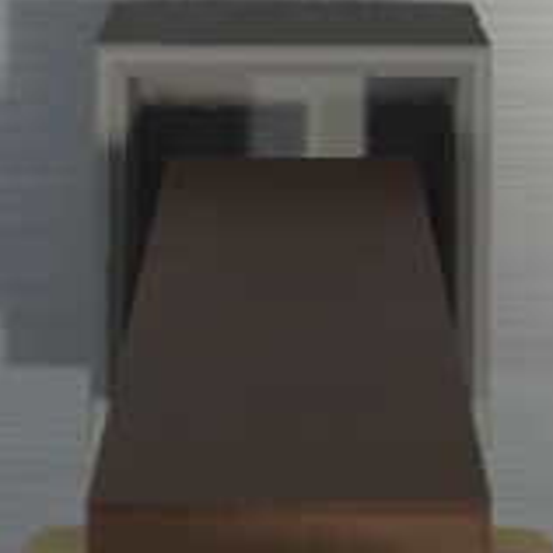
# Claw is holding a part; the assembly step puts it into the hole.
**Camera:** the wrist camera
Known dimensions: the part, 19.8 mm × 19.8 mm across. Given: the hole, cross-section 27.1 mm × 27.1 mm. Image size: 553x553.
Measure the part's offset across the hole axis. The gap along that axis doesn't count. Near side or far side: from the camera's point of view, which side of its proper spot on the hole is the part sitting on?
Far side
